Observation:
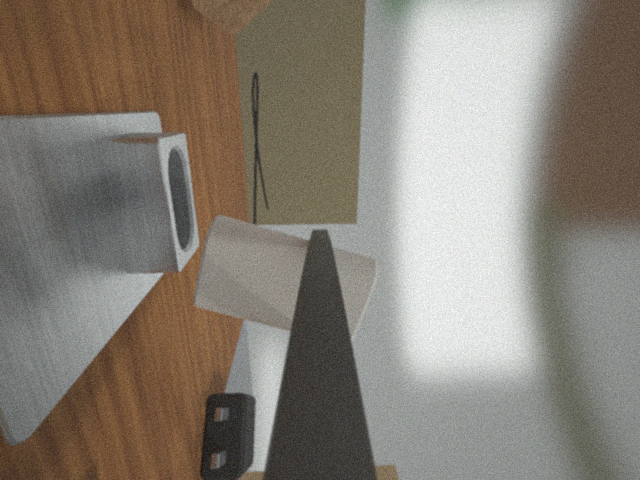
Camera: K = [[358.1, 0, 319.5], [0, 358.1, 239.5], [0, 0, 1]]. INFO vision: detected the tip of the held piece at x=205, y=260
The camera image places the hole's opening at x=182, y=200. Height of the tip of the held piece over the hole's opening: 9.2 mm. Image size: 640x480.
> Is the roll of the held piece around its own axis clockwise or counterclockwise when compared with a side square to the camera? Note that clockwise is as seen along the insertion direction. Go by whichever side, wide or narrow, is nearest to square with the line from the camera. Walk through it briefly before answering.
Across its tip, its midline runs from x=197, y=299 to x=213, y=219
Square to the camera, that would run from x=191, y=305 to x=218, y=217
So it's rolled about 28° counterclockwise
Answer: Counterclockwise
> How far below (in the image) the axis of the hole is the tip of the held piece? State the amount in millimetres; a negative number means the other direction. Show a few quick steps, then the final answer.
Tip at x=205, y=260, hole at x=182, y=200
Gap along the axis ≈ 9.2 mm
Pushed straight in, it lands at x=176, y=261
Its miss has a component of 60.7 px down in the image
Scale that way ≈ 2.99 px/mm
Offset = 60.7 / 2.99 = 20.3 mm
Answer: 20.3
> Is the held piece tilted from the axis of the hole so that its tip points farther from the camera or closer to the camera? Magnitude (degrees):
3 deg closer
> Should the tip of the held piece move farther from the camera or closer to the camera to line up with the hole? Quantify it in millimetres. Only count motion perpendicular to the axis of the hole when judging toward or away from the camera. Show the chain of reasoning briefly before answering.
Tip at x=205, y=260, hole at x=182, y=200
Gap along the axis ≈ 9.2 mm
Pushed straight in, it lands at x=176, y=261
Its miss has a component of 7.5 px closer to the camera
Scale that way ≈ 1.03 px/mm
Offset = 7.5 / 1.03 = 7.3 mm
Answer: 7.3 mm farther
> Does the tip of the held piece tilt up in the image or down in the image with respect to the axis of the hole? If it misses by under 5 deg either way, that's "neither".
Up
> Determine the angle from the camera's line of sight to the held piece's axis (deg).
79
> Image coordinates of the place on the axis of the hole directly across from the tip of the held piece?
x=209, y=200
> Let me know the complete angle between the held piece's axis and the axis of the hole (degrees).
17
